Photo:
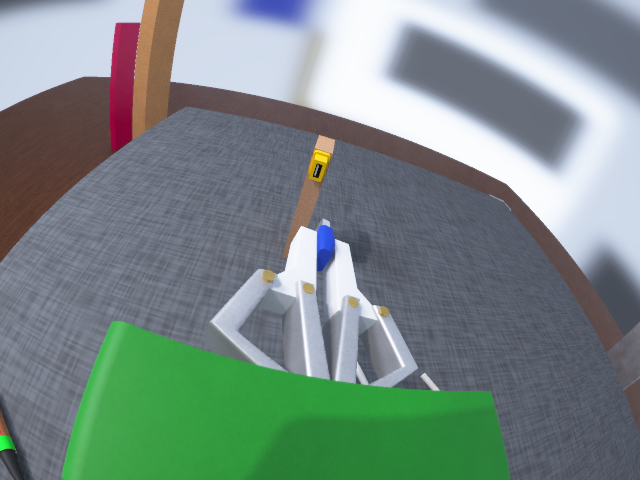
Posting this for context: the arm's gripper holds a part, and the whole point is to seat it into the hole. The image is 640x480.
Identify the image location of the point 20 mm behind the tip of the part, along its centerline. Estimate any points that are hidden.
(321, 246)

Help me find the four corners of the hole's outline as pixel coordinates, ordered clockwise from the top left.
(316, 163), (322, 165), (318, 178), (312, 176)

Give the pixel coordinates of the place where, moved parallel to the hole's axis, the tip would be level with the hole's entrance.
(331, 167)

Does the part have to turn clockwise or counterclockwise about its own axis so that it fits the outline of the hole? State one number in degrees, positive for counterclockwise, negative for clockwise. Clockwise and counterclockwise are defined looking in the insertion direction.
10

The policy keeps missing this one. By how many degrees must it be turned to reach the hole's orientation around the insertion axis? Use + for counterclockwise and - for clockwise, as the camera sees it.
10°

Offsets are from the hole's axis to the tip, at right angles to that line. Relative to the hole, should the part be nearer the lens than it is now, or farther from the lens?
Farther

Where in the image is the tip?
(320, 228)

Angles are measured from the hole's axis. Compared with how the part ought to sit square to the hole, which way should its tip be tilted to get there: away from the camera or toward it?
Toward it

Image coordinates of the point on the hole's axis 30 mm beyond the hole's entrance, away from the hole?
(313, 187)

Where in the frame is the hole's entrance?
(317, 170)

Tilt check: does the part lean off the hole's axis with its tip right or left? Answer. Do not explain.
left

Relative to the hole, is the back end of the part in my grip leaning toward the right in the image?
Yes

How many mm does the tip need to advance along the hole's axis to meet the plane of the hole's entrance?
86.4 mm

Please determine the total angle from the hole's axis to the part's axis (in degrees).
11
